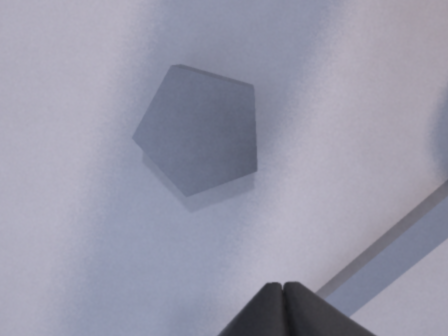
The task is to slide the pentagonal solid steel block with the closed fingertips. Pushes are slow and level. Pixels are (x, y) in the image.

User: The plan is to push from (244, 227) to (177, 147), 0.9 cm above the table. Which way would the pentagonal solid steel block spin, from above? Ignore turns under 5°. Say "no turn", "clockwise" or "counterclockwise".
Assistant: clockwise
